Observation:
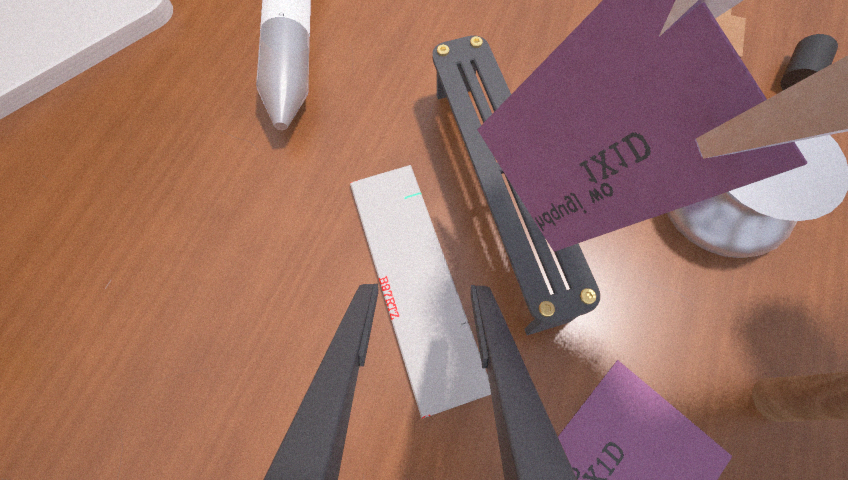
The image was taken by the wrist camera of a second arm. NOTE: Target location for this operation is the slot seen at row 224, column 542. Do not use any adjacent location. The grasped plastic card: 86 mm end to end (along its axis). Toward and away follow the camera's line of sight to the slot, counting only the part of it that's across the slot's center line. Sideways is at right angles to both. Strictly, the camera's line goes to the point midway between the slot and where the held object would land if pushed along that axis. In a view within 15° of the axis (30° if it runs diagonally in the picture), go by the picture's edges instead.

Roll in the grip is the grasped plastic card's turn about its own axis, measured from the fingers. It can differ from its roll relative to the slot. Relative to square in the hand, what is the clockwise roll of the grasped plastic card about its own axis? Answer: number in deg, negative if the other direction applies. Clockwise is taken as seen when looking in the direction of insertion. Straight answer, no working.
-19
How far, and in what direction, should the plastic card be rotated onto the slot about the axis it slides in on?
19 degrees clockwise
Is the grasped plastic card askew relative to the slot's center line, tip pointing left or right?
left
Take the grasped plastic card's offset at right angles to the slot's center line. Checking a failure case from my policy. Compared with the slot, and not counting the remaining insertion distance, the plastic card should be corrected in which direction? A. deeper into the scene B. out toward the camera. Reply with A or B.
B
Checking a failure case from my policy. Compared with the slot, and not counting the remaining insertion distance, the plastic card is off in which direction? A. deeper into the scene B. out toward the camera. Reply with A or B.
A
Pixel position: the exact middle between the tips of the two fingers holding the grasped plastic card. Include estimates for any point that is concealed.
(687, 88)
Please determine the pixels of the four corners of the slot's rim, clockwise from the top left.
(515, 167), (520, 166), (571, 286), (567, 288)
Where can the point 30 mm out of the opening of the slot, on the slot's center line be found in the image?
(562, 188)
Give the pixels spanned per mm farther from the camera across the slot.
2.3
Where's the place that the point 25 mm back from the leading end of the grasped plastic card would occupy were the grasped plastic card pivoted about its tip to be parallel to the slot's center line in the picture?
(528, 154)
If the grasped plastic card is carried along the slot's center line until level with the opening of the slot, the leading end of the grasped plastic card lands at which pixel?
(509, 206)
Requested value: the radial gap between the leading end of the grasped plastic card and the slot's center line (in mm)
14.6
